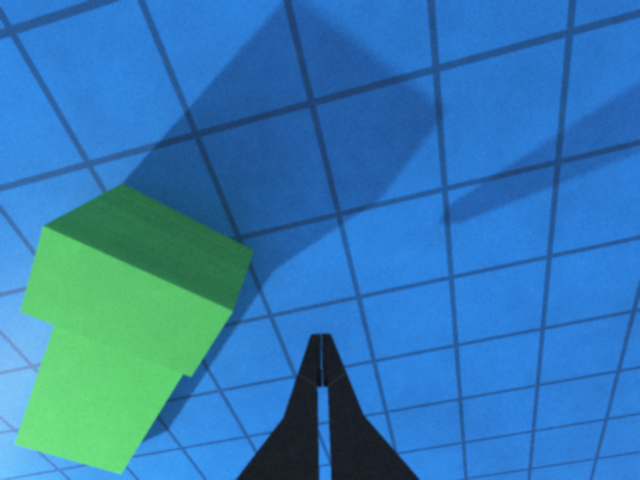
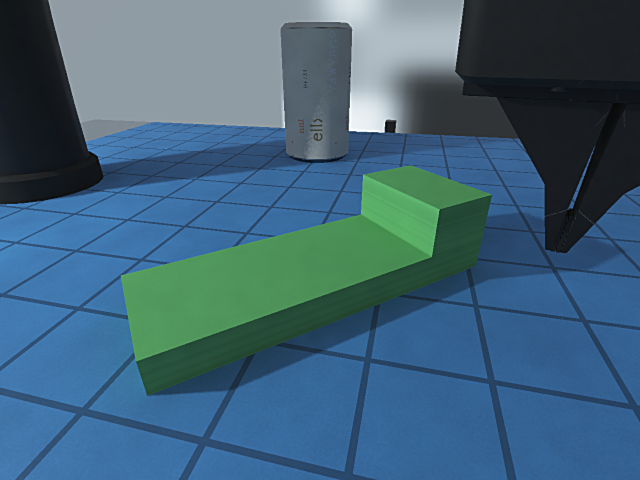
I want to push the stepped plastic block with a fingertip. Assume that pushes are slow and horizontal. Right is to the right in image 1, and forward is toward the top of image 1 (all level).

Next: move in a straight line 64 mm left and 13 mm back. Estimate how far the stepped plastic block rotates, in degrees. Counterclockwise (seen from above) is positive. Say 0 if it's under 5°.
0

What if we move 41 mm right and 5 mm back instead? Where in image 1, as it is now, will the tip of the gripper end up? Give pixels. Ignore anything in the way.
[424, 346]

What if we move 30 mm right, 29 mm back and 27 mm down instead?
[379, 341]

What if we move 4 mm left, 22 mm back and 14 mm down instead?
[310, 351]

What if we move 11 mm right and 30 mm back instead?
[345, 390]

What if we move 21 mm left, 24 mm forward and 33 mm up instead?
[243, 363]

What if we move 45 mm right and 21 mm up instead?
[460, 383]

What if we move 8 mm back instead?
[321, 353]
